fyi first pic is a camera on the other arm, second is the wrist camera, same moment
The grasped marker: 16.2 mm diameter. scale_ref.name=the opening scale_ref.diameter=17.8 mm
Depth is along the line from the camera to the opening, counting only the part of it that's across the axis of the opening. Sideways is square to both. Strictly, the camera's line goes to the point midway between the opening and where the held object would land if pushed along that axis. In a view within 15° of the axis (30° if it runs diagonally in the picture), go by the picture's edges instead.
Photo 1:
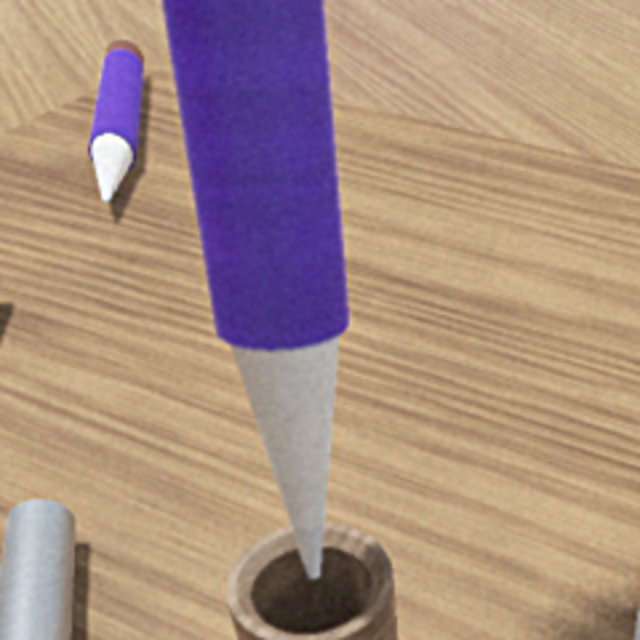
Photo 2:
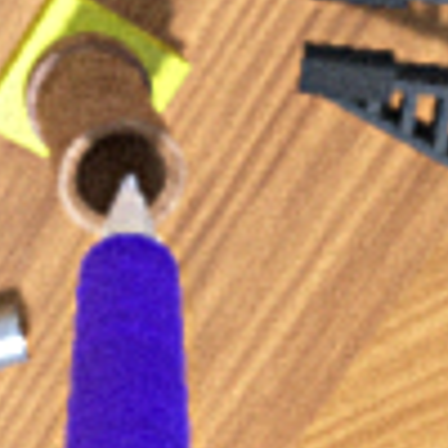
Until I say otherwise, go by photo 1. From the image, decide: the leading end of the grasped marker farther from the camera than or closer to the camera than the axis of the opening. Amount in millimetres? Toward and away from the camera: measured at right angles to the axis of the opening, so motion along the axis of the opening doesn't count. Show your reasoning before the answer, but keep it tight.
Photo 1: leading end at (313, 575), opening at (310, 580)
Photo 2: leading end at (129, 180), opening at (123, 179)
Let g be the gap along the axis, d the offset away from photo 1's camera, and s the offset to the right in photo 1
s ≈ 0.5 mm
In photo 1 it looks 0.6 mm out along the axis: 0.69 g + 0.73 d = 0.6
In photo 2 it looks 1.1 mm across the axis (right is positive): -0.98 d + 0.19 s = 1.1
Solving: g = 2.0 mm, d = -1.0 mm
So: 1.0 mm closer

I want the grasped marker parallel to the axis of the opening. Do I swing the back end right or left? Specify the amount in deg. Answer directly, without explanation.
1 degree left

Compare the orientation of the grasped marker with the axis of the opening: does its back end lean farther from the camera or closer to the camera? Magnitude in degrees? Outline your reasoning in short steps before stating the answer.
If it were straight, the grasped marker would be seen about 44° from end-on
It's seen about 54° from end-on
Its back end leans 54 - 44 = 10° farther from the camera, so its leading end points closer to the camera
So: 10 degrees farther
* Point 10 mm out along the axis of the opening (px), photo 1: (303, 531)
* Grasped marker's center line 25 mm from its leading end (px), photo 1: (295, 421)
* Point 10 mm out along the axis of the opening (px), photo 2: (132, 201)
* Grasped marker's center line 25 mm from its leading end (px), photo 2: (129, 240)
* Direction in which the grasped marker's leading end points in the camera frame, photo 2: [0.00, -0.44, 0.90]
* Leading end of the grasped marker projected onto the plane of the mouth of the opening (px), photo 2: (127, 175)
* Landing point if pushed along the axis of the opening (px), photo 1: (315, 584)
